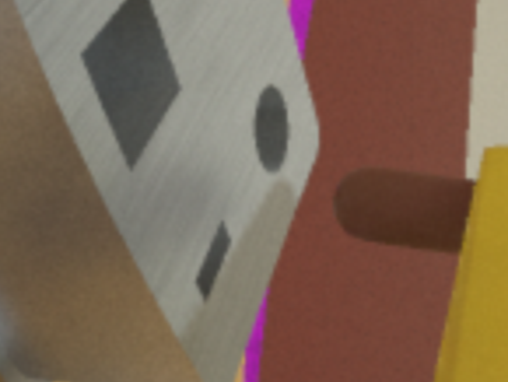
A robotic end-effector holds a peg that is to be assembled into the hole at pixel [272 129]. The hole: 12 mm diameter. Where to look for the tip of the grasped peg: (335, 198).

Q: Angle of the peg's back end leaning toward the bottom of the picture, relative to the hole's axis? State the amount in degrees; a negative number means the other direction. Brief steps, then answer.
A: Tip at (335, 198)
10 mm back along its center line: (407, 209)
If it were straight, that would be at (407, 198)
The difference has a component of 10.8 px toward the bottom of the picture
At about 7.64 px/mm, that's 10.8 / 7.64 = 1.4 mm
Its back end leans asin(1.4 / 10) = 8° that way, so its tip points toward the top of the picture
=> 8
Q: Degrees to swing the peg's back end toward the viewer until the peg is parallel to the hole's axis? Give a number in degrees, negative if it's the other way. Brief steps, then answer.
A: Tip at (335, 198)
10 mm back along its center line: (407, 209)
If it were straight, that would be at (407, 198)
The difference has a component of 0.9 px away from the viewer
At about 1.87 px/mm, that's 0.9 / 1.87 = 0.5 mm
Its back end leans asin(0.5 / 10) = 3° that way, so its tip points toward the viewer
=> 3
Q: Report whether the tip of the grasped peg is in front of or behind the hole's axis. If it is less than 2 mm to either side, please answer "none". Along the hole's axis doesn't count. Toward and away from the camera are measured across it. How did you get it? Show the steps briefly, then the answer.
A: Tip at (335, 198), hole at (272, 129)
Gap along the axis ≈ 8.6 mm
Pushed straight in, it lands at (276, 198)
Its miss has a component of 3.2 px away from the viewer
Scale that way ≈ 2.83 px/mm
Offset = 3.2 / 2.83 = 1.1 mm
=> none
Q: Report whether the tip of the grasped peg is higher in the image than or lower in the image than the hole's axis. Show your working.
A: Tip at (335, 198), hole at (272, 129)
Gap along the axis ≈ 8.6 mm
Pushed straight in, it lands at (276, 198)
Its miss has a component of 68.9 px toward the bottom of the picture
Scale that way ≈ 7.42 px/mm
Offset = 68.9 / 7.42 = 9.3 mm
=> lower
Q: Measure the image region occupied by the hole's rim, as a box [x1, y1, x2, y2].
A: [254, 84, 288, 173]
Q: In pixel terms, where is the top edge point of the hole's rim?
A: (272, 85)
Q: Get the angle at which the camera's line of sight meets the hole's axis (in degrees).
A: 67°
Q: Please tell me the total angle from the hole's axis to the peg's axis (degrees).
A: 9°
